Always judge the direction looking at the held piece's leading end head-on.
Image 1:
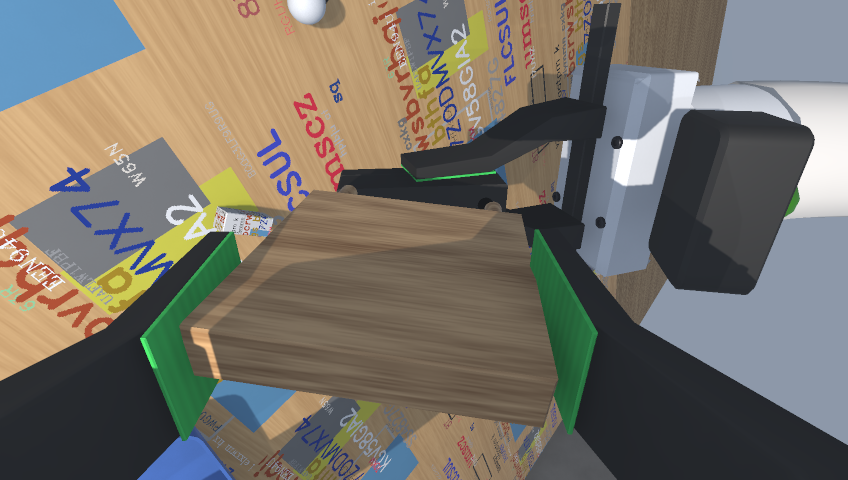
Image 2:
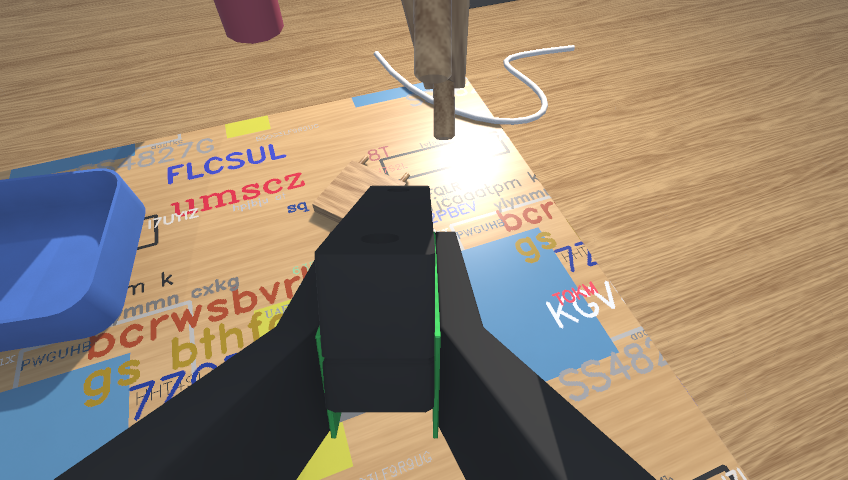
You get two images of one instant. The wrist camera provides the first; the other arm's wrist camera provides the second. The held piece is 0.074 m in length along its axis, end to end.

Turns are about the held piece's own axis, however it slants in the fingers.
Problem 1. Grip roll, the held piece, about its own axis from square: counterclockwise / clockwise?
counterclockwise
